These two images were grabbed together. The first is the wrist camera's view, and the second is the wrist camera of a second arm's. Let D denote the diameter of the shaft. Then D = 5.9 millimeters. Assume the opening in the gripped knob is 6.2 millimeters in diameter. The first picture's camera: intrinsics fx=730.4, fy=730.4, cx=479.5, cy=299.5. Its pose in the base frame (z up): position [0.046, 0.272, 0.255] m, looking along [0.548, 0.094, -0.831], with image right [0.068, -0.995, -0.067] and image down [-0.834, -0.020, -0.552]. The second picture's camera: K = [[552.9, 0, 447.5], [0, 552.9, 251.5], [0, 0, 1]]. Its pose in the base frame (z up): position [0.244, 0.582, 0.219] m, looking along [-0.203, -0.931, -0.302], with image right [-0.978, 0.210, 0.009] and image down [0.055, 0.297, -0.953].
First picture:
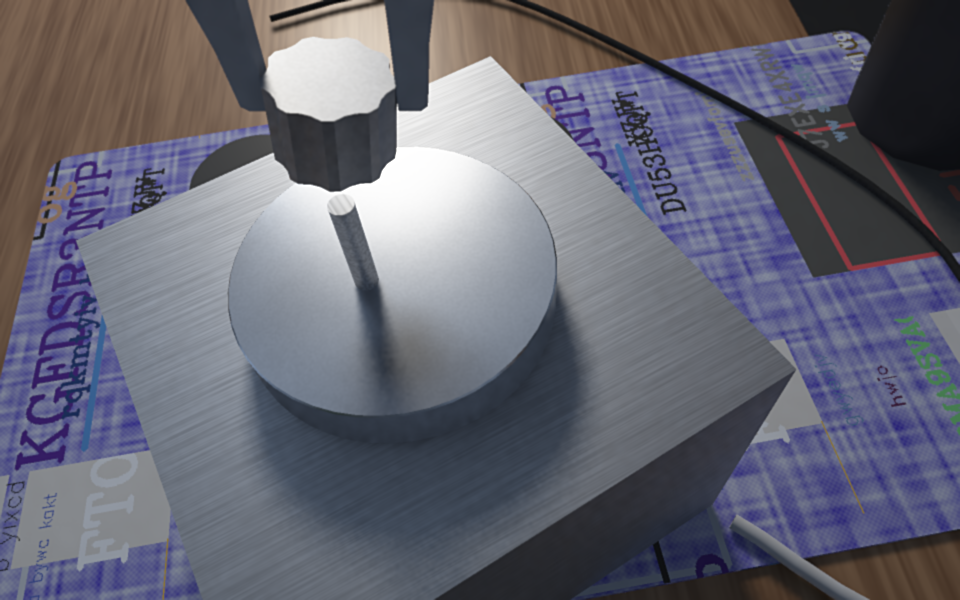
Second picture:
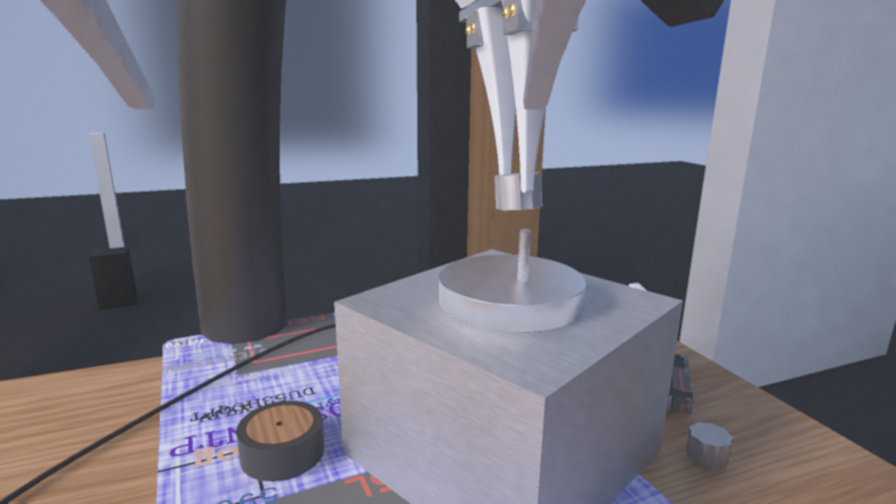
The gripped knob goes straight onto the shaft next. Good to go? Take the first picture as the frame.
No. Tilt the gripped knob's top 9° to the left, pivoting on its bottom. Shift the gripped knob 0.0026 m to the left and 0.0028 m toward the viewer. Then slide it straight on.
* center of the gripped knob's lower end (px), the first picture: [336, 149]
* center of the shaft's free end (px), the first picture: [340, 204]
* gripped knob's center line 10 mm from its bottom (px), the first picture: [332, 109]
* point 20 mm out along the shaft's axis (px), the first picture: [316, 133]
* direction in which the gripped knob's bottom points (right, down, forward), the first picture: [-0.08, 0.59, 0.81]
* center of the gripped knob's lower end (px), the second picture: [519, 207]
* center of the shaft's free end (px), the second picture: [525, 230]
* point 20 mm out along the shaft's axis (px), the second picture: [527, 193]
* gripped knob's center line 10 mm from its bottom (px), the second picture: [518, 188]
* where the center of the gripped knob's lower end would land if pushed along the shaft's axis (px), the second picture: [518, 230]
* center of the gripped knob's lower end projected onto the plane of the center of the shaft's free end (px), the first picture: [349, 191]
